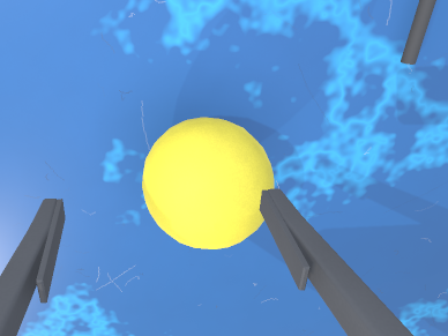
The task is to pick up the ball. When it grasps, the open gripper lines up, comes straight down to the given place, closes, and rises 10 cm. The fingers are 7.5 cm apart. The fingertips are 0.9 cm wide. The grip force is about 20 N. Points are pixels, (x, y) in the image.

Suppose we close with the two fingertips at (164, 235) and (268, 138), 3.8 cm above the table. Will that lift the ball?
Yes.
